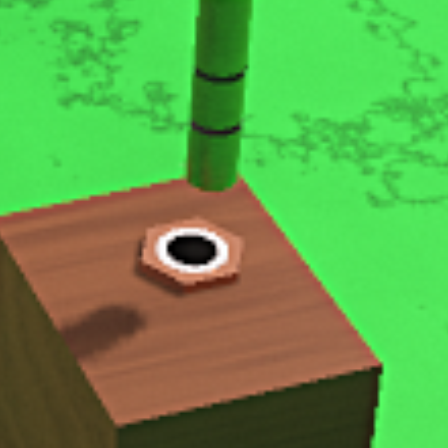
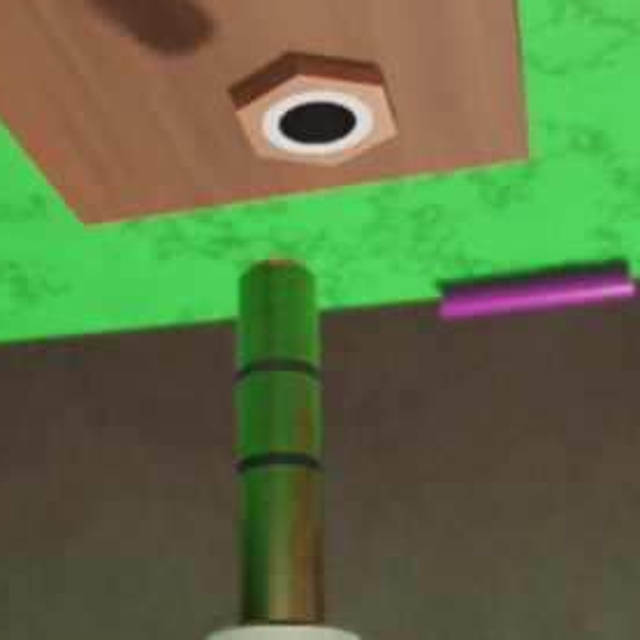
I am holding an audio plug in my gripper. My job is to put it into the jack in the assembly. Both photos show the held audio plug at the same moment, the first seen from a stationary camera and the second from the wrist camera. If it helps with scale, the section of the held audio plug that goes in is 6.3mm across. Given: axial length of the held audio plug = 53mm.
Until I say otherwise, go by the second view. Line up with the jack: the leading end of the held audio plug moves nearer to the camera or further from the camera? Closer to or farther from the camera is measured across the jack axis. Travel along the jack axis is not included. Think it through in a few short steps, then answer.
The second view: tip at (276, 270), jack at (317, 123)
The first view: tip at (210, 182), jack at (192, 250)
Let g be the gap along the axis, d the offset away from the second view's camera, and s the offset to the right in the second view
s ≈ -3.6 mm
In the second view it looks 11.2 mm out along the axis: 0.84 g + 0.54 d + 0.01 s = 11.2
In the first view it looks 1.6 mm across the axis (right is positive): 0.97 d - 0.24 s = 1.6
Solving: g = 12.9 mm, d = 0.8 mm
So: nearer
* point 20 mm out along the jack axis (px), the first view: (202, 117)
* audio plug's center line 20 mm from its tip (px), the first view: (221, 43)
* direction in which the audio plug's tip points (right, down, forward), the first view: [-0.01, 0.81, 0.58]
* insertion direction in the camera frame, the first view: [-0.01, 0.81, 0.58]
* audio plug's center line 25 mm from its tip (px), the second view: (280, 573)
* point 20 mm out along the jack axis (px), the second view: (323, 346)
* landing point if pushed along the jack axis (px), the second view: (274, 130)
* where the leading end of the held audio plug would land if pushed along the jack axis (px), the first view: (204, 267)
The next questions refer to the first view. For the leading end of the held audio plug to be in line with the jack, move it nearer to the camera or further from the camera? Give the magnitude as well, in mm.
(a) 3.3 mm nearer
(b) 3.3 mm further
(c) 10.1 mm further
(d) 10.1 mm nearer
b
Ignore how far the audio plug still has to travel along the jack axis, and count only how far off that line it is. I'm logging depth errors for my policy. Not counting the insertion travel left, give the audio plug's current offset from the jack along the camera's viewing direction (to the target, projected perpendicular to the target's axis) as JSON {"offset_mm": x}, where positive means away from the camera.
{"offset_mm": -3.3}
